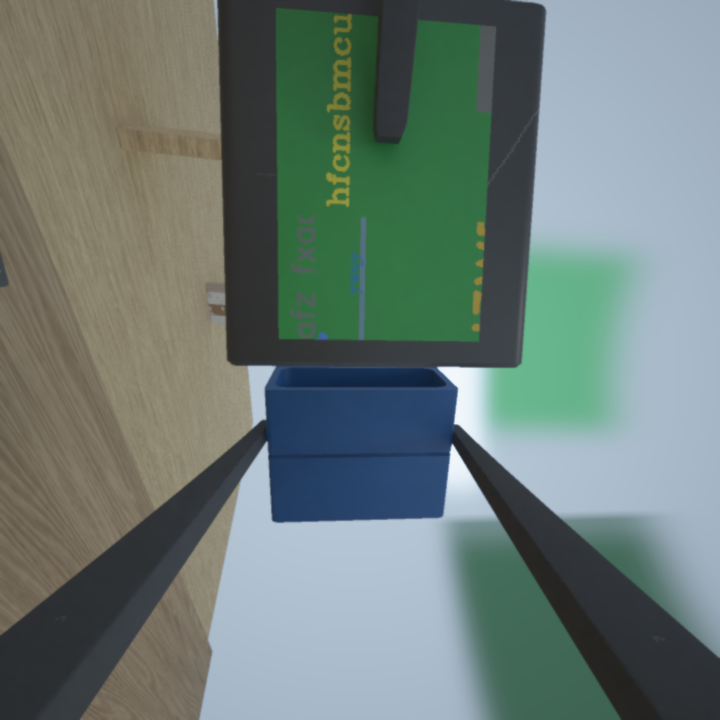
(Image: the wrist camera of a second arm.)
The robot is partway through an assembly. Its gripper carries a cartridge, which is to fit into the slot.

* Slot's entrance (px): (360, 376)
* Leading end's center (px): (373, 362)
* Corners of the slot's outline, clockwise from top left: (282, 367), (431, 368), (450, 387), (272, 387)
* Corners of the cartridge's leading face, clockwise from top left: (229, 365), (251, 358), (480, 360), (520, 368)
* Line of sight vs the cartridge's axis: 85 degrees
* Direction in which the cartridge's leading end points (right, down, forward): [-0.02, 0.99, 0.11]
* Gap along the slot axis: 19 mm
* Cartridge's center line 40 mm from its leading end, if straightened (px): (382, 145)
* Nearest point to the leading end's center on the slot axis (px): (362, 324)
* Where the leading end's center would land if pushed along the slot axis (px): (370, 442)
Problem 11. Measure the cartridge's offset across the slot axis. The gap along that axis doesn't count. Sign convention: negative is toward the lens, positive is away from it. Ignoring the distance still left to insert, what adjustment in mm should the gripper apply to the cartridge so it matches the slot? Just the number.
48
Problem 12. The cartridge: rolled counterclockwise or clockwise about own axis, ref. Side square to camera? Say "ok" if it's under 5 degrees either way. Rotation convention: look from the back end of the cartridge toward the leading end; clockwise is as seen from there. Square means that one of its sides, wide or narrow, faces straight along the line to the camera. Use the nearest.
Counterclockwise
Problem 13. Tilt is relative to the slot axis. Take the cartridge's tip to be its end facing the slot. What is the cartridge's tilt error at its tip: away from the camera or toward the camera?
The tip is off by 11° toward the camera.
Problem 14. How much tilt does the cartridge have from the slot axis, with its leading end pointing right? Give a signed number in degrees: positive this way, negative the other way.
1
